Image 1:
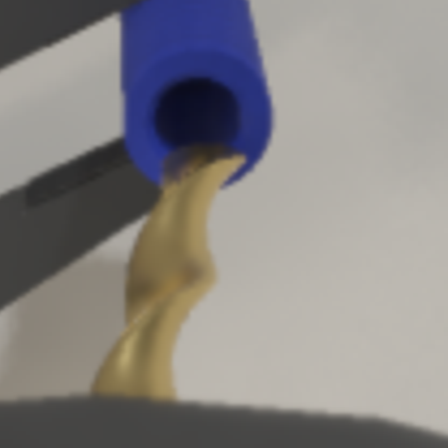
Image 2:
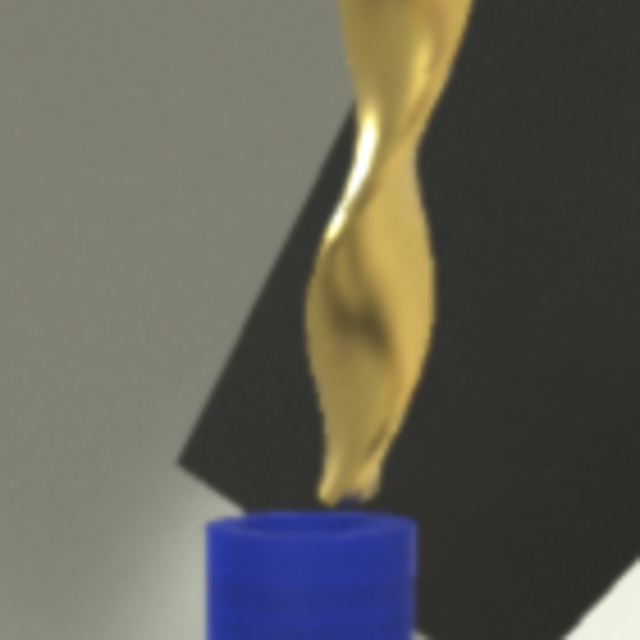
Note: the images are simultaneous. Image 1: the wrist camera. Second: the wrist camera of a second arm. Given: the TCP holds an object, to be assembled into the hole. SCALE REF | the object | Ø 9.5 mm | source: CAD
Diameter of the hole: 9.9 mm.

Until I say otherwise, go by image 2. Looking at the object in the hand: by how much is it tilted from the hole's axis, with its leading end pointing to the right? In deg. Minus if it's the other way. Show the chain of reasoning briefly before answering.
Leading end at (350, 486)
30 mm back along its center line: (393, 86)
If it were straight, that would be at (351, 80)
The difference has a component of 40.1 px to the right
At about 13.72 px/mm, that's 40.1 / 13.72 = 2.9 mm
Its back end leans asin(2.9 / 30) = 6° that way, so its leading end points to the left
Answer: -6

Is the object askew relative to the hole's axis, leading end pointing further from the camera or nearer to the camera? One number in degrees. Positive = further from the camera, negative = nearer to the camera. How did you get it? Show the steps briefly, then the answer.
If it were straight, the object would be seen about 84° from end-on
It's seen about 70° from end-on
Its back end leans 84 - 70 = 14° nearer to the camera, so its leading end points further from the camera
Answer: 14

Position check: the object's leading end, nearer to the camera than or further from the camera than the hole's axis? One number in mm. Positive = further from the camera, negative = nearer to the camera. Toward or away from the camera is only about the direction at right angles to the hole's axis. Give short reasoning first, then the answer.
Image 2: leading end at (350, 486), hole at (309, 523)
Image 1: leading end at (203, 160), hole at (198, 122)
Let g be the gap along the axis, d the offset away from image 2's camera, and s the offset to the right in image 2
s ≈ 3.2 mm
In image 2 it looks 2.9 mm out along the axis: 0.99 g + 0.12 d = 2.9
In image 1 it looks 0.0 mm across the axis (right is positive): 0.95 d + 0.3 s = 0.0
Solving: g = 3.1 mm, d = -1.0 mm
Answer: -1.0

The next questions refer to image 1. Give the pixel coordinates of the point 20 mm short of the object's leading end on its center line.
(175, 263)

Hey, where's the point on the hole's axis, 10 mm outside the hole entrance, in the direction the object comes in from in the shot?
(202, 154)

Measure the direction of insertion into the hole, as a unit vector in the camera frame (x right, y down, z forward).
[0.04, -0.51, 0.86]

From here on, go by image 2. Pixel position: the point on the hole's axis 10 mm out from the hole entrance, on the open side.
(309, 395)

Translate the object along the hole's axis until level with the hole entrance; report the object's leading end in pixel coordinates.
(350, 525)

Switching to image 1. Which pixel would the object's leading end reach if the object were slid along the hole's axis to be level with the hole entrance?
(202, 150)

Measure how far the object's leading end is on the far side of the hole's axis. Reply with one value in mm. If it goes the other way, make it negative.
3.3

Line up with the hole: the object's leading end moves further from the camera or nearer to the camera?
nearer
